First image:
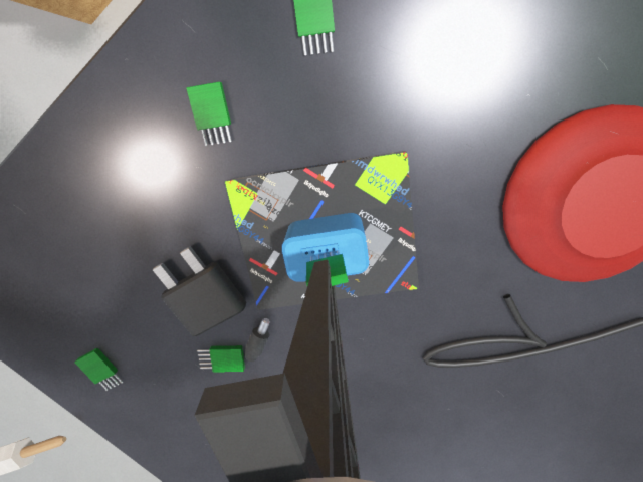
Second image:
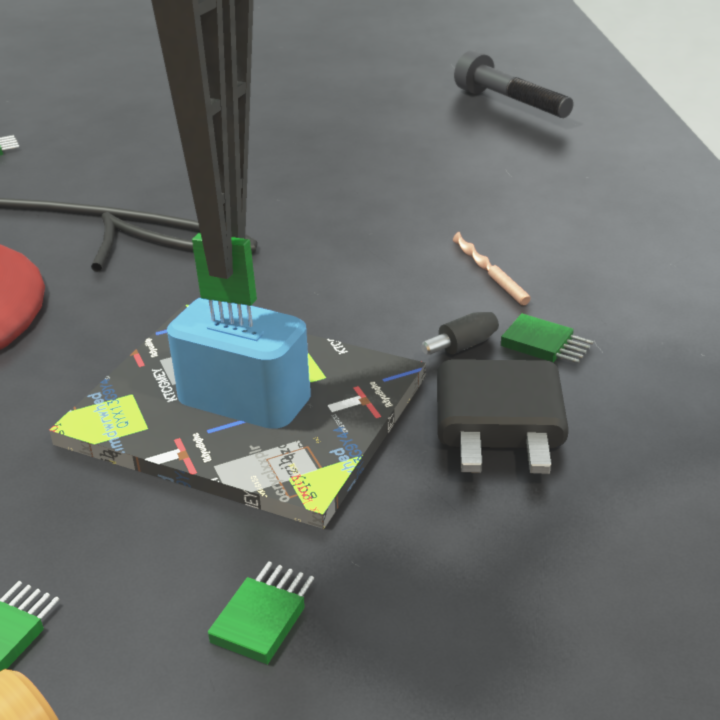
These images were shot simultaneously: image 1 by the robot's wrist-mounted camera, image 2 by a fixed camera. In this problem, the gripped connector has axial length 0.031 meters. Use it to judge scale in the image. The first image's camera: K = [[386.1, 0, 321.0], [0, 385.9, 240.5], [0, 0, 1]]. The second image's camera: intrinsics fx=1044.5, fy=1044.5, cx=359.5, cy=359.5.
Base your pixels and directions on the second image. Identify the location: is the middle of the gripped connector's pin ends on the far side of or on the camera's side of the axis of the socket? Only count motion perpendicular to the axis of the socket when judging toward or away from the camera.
Far side
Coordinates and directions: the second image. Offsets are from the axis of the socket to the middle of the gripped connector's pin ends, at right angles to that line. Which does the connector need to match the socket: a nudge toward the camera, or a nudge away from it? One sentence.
It needs a nudge toward the camera.
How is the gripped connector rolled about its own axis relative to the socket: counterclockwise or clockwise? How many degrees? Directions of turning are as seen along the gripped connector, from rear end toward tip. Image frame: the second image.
Counterclockwise, 4°
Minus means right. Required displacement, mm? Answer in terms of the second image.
-0.8 mm
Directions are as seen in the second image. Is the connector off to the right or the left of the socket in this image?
The left
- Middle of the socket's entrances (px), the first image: (320, 251)
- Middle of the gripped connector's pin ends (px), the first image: (324, 254)
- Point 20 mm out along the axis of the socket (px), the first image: (318, 267)
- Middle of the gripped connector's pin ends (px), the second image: (232, 323)
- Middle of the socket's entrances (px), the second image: (235, 328)
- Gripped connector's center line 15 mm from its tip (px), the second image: (226, 283)
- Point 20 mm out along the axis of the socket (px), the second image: (229, 277)
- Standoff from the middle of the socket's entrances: 0.5 mm
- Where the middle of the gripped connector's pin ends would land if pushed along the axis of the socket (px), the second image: (232, 324)
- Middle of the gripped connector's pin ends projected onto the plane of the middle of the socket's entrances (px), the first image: (324, 253)
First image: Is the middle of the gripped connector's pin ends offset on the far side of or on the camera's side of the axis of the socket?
Far side
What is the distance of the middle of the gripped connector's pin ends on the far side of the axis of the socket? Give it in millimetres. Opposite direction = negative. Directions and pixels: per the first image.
1.3
